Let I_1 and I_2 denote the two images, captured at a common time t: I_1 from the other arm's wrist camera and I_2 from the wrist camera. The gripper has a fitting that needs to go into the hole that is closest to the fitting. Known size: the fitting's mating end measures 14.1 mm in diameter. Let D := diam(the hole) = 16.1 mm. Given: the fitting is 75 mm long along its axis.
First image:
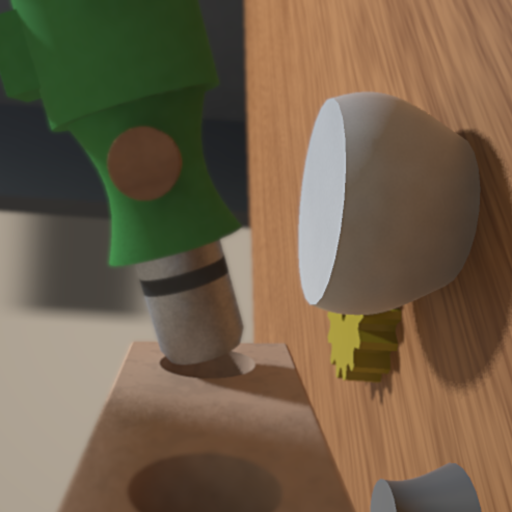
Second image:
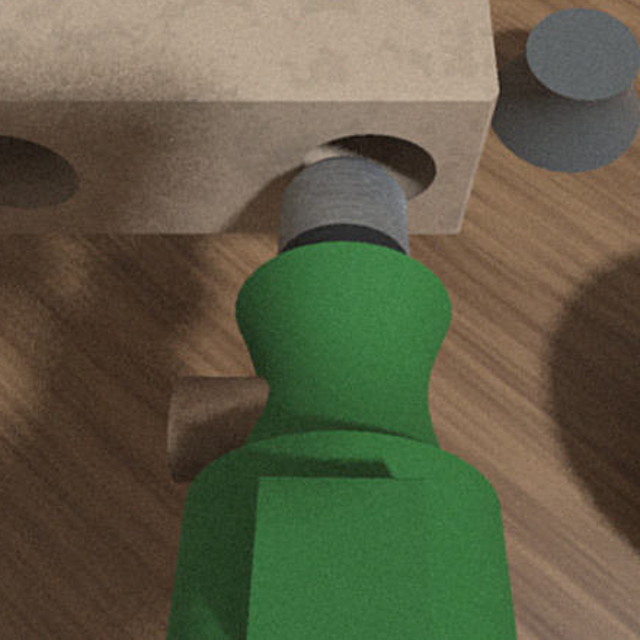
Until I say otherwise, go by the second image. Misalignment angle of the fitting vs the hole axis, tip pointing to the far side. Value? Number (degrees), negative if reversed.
16
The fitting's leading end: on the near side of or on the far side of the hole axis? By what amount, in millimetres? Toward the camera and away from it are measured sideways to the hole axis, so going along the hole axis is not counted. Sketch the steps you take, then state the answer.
The second image: tip at (343, 196), hole at (366, 174)
The first image: tip at (205, 349), hole at (207, 362)
Let g be the gap along the axis, d the offset away from the second image's camera, and s the offset to the right in the second image
s ≈ -2.7 mm
In the second image it looks 2.4 mm out along the axis: 0.84 g + 0.54 d + 0.01 s = 2.4
In the first image it looks -0.3 mm across the axis (right is positive): 1.0 d - 0.04 s = -0.3
Solving: g = 3.2 mm, d = -0.4 mm
So: near side, 0.4 mm
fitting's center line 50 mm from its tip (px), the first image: (116, 37)
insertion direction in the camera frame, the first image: [-0.01, 0.98, 0.19]
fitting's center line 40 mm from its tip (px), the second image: (341, 521)
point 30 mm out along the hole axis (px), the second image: (373, 426)
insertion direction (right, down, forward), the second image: [0.01, -0.88, 0.47]
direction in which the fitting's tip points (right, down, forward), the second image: [0.03, -0.72, 0.69]
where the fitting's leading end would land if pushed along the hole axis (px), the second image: (343, 172)
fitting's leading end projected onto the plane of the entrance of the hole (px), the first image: (205, 367)
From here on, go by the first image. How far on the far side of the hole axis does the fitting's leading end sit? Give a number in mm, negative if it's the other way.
-2.7
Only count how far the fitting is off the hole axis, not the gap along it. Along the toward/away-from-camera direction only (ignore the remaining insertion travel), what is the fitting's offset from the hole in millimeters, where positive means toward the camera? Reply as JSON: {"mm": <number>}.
{"mm": 2.7}
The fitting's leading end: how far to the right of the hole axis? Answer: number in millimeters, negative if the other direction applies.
-0.3
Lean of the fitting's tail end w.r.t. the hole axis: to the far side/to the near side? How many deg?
near side, 1°
